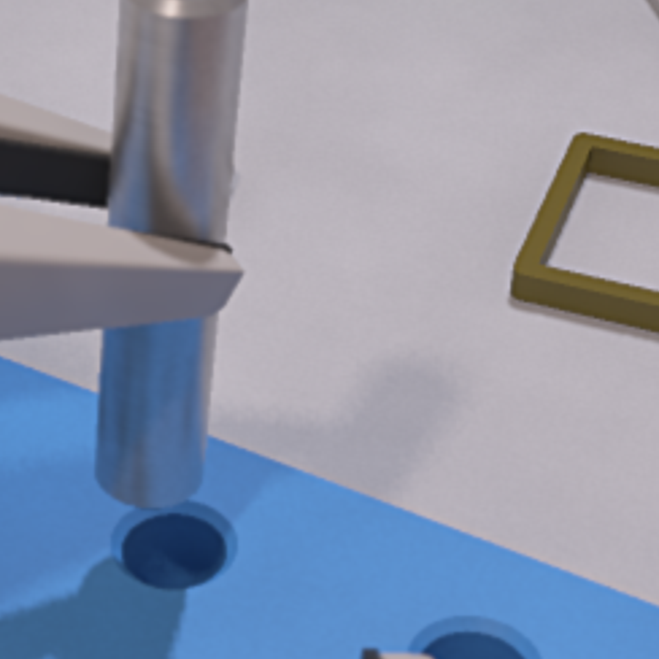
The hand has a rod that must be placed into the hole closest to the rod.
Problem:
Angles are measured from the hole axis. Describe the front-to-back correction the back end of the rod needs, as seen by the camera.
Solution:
Leaning toward the camera

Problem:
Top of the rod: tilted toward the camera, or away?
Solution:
Away

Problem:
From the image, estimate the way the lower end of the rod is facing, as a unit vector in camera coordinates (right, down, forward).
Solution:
[-0.02, 0.79, 0.61]

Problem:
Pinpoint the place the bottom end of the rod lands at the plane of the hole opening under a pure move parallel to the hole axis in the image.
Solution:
(149, 556)

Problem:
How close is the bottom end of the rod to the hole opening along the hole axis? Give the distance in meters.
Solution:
0.0123 m

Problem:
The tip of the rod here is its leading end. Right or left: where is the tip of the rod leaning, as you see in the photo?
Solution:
left

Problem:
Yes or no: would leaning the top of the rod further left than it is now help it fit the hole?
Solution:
yes

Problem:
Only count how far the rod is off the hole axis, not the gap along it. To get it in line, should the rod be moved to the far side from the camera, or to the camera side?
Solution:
To the far side from the camera, 2.1 mm.

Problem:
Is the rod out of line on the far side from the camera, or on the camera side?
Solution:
On the camera side, 2.1 mm.

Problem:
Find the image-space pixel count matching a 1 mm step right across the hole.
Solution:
8.5

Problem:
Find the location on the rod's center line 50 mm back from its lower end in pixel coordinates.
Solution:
(177, 88)

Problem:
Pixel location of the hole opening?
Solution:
(173, 543)

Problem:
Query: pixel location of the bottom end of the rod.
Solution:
(148, 480)

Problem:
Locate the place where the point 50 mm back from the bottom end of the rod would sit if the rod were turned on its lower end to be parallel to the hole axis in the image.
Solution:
(142, 108)

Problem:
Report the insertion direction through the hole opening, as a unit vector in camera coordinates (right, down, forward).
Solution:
[0.05, 0.75, 0.66]
